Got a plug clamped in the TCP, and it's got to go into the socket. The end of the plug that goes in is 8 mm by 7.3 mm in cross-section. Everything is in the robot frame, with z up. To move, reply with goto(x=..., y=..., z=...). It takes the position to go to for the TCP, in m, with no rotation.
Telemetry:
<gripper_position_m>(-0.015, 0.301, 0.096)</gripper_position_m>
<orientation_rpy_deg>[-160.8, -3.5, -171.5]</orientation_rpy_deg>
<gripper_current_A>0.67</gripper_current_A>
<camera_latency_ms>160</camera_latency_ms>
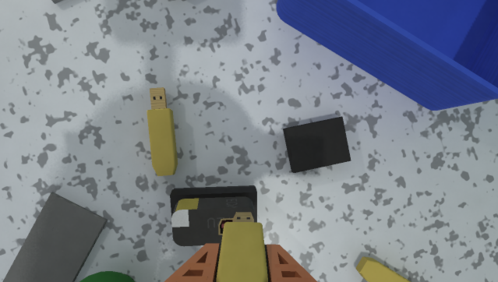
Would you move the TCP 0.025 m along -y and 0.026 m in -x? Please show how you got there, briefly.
Now at (-0.015, 0.301, 0.096)
Move by (-0.026, -0.025, 0.000)
x: -0.015 - 0.026 = -0.041
y: 0.301 - 0.025 = 0.276
z: 0.096 + 0.000 = 0.096
Answer: goto(x=-0.041, y=0.276, z=0.096)
